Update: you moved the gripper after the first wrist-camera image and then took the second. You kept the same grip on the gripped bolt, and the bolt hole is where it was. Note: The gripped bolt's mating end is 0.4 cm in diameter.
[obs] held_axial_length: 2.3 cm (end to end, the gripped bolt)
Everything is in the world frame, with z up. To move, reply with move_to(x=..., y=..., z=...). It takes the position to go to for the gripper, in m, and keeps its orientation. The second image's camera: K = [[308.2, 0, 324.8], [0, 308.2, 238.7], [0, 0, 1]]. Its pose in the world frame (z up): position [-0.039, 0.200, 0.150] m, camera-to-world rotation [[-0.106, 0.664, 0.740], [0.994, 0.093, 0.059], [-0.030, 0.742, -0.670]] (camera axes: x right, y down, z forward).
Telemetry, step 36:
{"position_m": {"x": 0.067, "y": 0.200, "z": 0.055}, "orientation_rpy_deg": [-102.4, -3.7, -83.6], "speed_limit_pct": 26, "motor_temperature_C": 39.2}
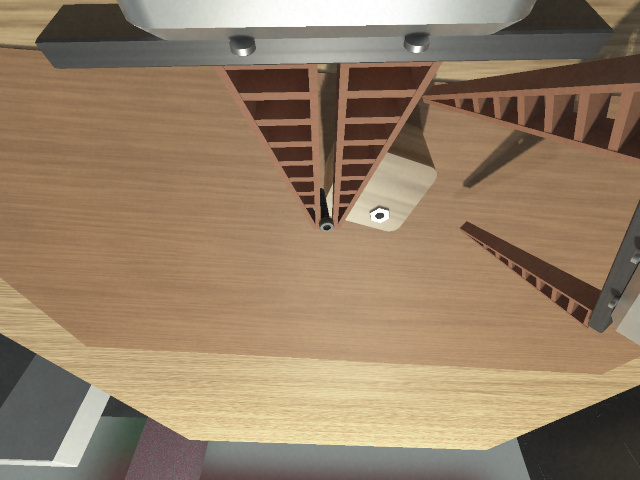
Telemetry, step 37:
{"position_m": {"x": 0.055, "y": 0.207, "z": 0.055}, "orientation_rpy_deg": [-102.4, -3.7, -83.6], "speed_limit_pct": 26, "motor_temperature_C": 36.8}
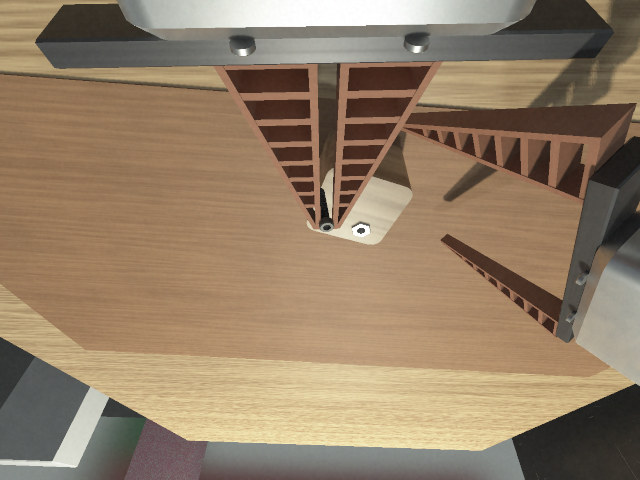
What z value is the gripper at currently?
0.055

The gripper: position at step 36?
{"x": 0.067, "y": 0.200, "z": 0.055}
